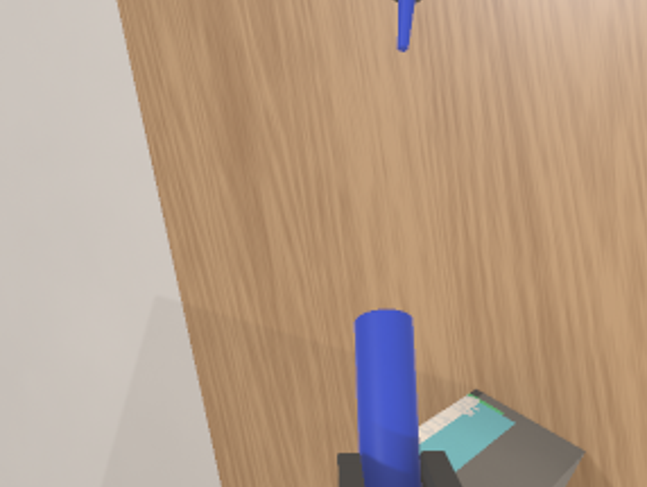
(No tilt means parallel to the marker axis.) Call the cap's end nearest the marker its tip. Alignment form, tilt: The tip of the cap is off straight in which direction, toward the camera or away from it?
The tip is off straight by 11° away from the camera.
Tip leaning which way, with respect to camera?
Away from the camera.
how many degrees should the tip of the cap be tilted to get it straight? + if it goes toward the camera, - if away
+11°
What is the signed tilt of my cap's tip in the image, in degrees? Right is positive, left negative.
-6°
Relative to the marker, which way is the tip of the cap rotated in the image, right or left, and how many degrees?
Left, 6 degrees
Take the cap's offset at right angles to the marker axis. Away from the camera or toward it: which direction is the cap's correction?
Away from the camera.
